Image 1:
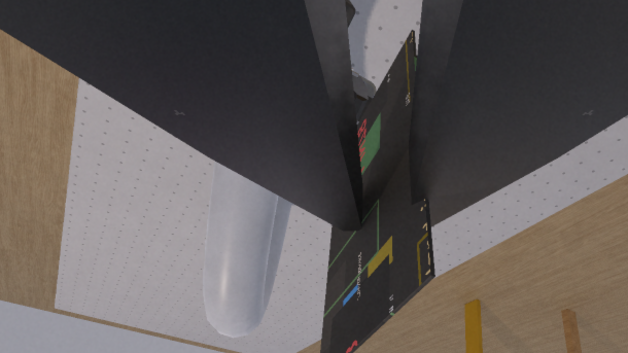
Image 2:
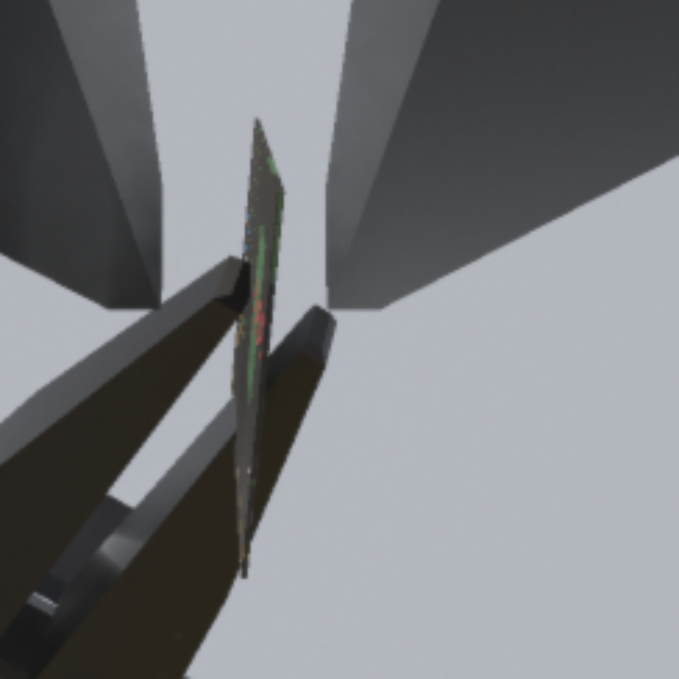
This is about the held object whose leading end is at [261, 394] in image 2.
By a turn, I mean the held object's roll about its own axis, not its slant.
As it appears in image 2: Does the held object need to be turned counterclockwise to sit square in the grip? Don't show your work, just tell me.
no
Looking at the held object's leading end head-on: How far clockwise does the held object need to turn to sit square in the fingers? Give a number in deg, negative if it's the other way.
28
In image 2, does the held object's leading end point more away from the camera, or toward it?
toward
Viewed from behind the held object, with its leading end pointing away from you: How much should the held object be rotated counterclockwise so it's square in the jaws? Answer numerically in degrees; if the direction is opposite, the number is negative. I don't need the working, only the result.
28
